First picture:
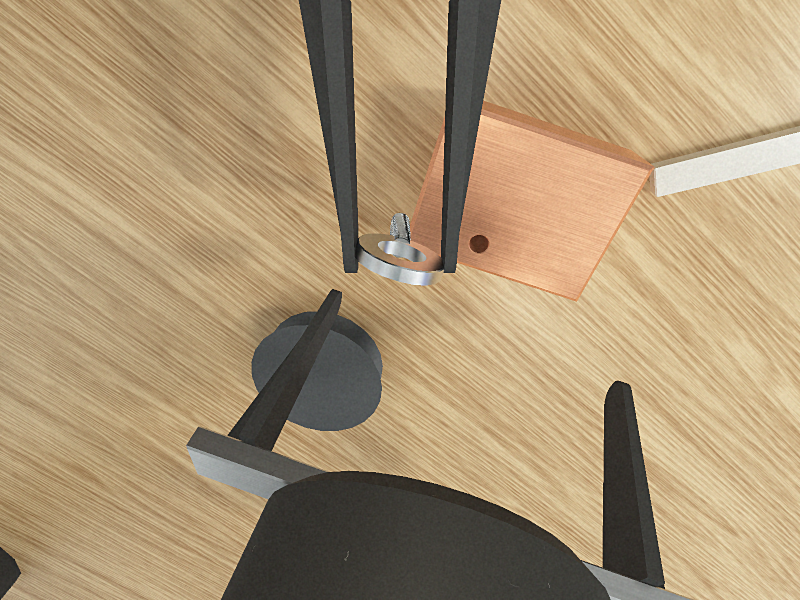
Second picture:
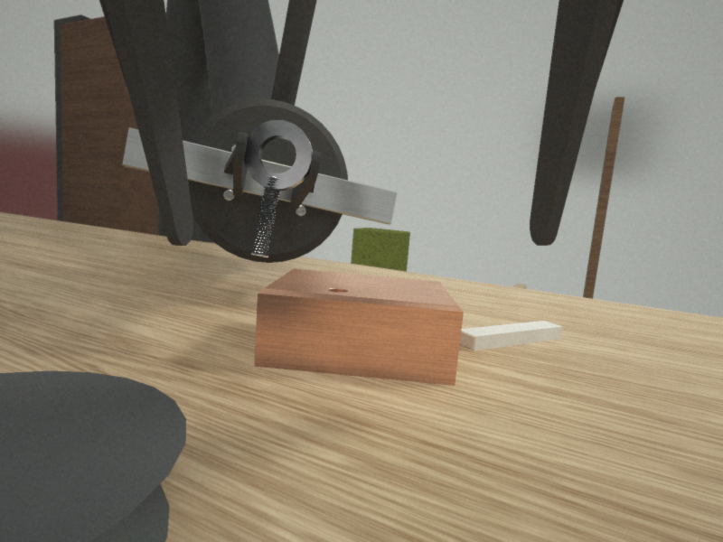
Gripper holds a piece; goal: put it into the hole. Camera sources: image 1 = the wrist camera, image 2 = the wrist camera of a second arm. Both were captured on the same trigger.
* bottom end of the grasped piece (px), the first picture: (400, 221)
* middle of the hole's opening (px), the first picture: (478, 244)
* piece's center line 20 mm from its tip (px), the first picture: (400, 240)
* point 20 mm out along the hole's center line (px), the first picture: (479, 269)
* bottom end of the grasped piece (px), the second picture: (259, 255)
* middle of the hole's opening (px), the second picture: (337, 290)
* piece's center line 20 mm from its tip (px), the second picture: (270, 198)
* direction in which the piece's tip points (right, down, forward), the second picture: [-0.19, 0.98, 0.03]
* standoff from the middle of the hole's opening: 9 mm
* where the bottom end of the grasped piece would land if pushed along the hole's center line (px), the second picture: (258, 281)
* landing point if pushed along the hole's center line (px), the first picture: (403, 212)

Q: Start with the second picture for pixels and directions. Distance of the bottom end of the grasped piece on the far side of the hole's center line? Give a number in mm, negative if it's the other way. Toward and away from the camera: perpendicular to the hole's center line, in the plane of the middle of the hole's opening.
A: 8

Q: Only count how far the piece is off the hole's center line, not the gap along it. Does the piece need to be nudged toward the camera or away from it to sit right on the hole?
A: Toward it

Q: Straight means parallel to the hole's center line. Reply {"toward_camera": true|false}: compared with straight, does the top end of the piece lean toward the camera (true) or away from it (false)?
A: {"toward_camera": false}

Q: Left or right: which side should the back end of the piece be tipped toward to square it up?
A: Left
